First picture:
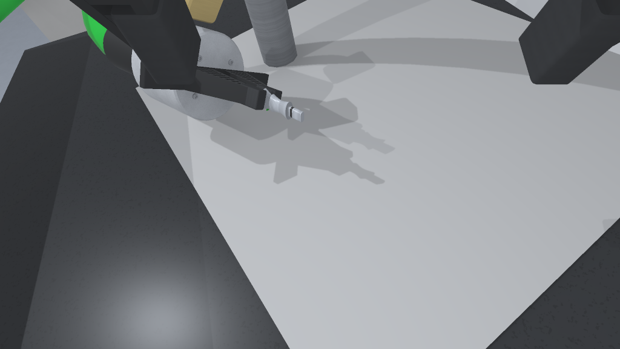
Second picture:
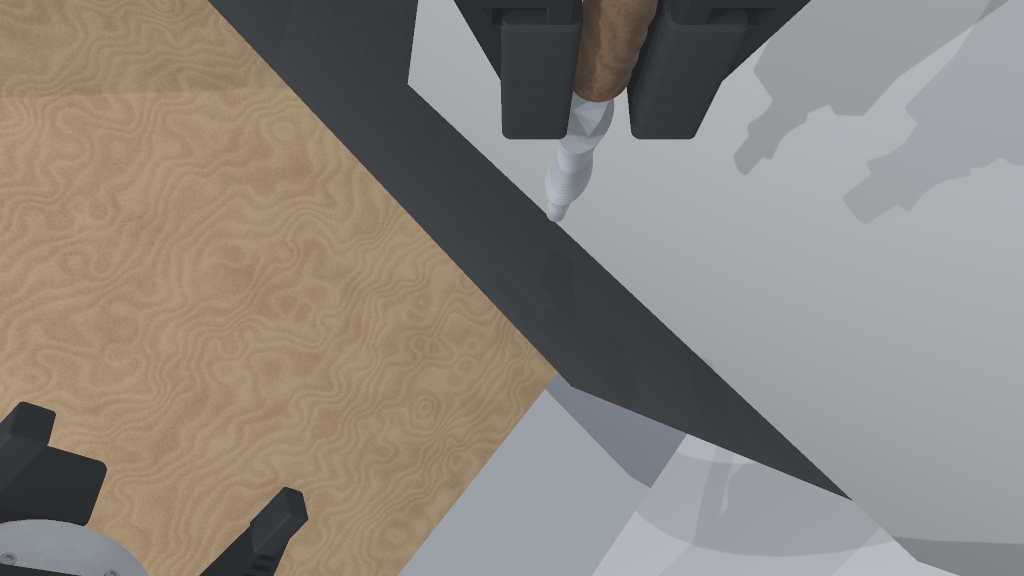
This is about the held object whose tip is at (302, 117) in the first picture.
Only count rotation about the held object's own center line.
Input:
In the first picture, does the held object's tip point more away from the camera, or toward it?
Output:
Toward
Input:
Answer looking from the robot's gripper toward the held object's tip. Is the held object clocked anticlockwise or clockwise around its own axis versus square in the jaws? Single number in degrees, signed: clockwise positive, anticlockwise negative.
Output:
22
